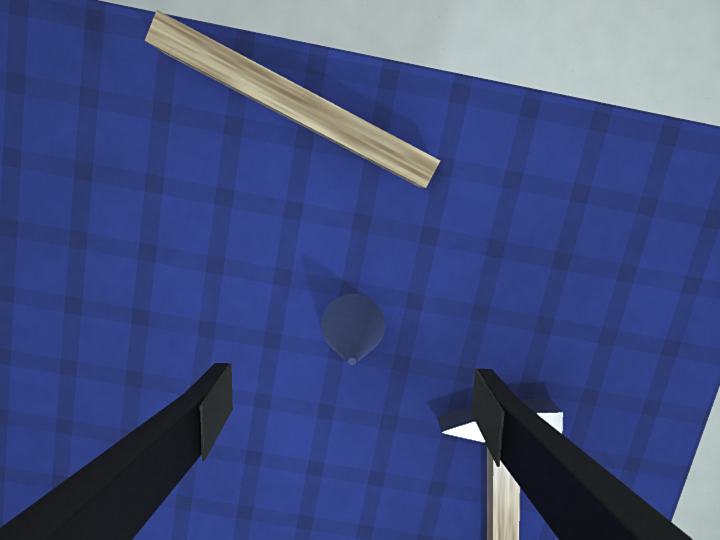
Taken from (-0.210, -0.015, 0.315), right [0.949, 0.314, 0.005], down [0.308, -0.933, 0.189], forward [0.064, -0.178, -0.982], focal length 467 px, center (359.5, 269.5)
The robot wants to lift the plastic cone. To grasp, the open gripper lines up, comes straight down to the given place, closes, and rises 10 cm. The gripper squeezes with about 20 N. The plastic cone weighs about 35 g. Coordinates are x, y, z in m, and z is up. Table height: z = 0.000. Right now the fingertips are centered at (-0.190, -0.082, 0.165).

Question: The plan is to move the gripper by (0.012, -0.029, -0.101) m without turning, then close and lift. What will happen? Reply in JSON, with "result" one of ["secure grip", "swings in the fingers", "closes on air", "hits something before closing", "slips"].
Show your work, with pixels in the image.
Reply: Open fingertips: (286, 360) and (431, 363)
Their height above the table: 0.064 m
Way in: clear.
The fingers overlap it by 0.003 m from their tips.
Width at the pads: 0.006 m
Once gripped, the pads press on it about 15° from head-on.
Weight: about 35 g
Center of mass: (353, 333), 0.000 m horizontally from the middle of where it's gripped
The pads can hold that.
Answer: {"result": "secure grip"}
